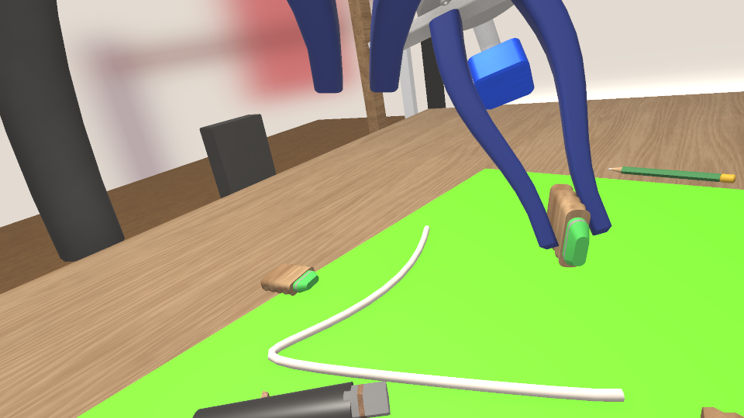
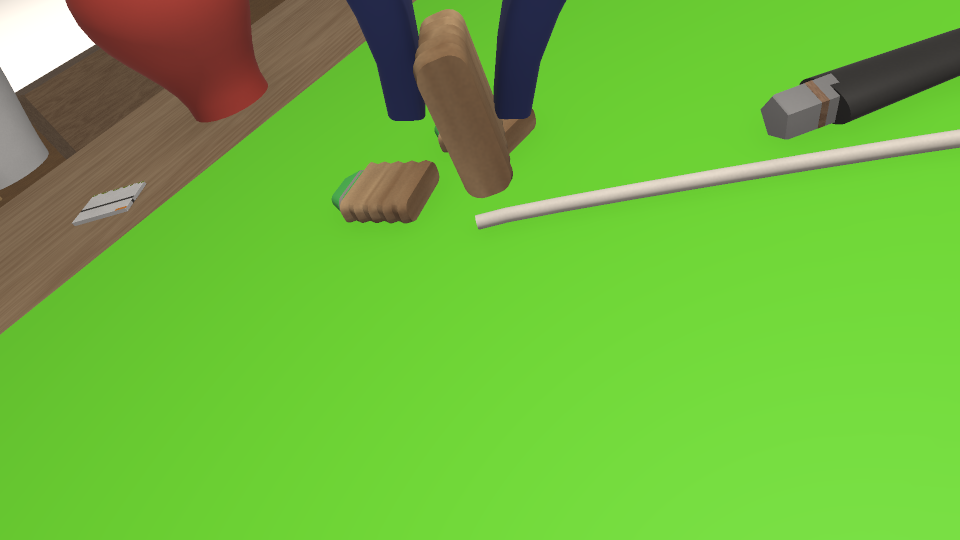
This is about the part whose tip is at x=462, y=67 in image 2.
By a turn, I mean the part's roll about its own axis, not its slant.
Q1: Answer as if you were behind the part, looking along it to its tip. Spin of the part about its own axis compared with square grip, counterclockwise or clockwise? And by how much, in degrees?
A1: 21 degrees counterclockwise
